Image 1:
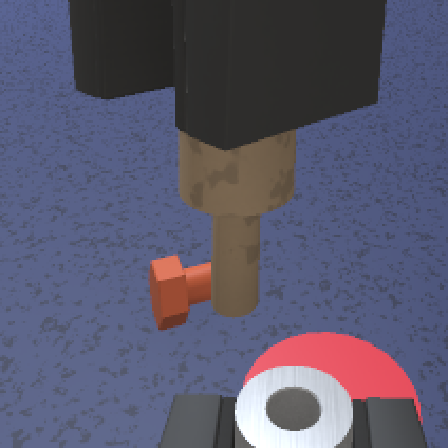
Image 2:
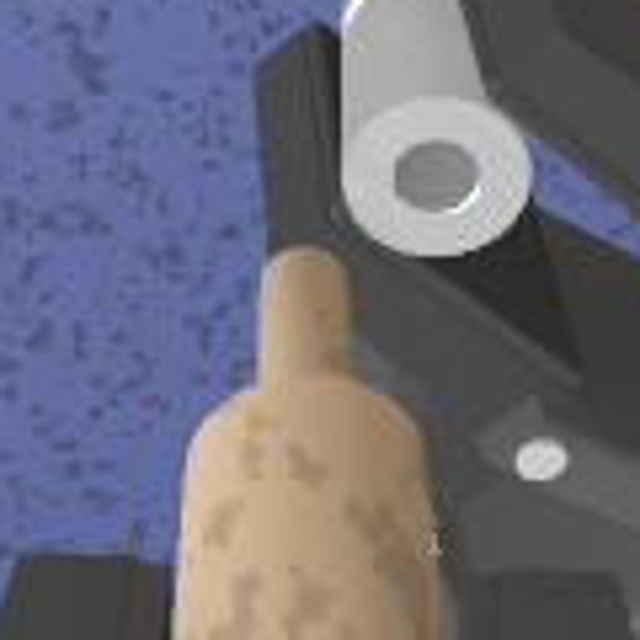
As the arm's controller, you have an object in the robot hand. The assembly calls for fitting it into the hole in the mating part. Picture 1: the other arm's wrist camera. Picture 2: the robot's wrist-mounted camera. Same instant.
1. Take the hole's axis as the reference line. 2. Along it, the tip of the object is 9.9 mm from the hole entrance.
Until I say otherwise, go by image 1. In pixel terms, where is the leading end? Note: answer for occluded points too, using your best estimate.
[234, 302]
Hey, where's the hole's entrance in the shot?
[293, 407]
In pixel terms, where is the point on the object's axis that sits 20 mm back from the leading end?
[237, 161]
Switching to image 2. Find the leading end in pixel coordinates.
[303, 280]
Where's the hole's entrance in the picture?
[436, 178]
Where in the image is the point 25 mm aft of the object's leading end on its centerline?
[308, 598]
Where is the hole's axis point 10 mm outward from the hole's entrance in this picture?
[444, 269]
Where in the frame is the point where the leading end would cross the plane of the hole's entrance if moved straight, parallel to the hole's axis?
[306, 189]
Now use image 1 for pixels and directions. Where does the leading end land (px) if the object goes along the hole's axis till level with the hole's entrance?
[235, 370]
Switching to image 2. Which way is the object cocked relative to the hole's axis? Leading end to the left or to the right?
Left
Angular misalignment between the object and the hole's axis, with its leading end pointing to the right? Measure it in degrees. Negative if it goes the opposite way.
-2
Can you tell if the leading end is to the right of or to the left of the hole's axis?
Left
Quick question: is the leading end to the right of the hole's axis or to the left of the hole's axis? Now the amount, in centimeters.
Left, 1.0 cm
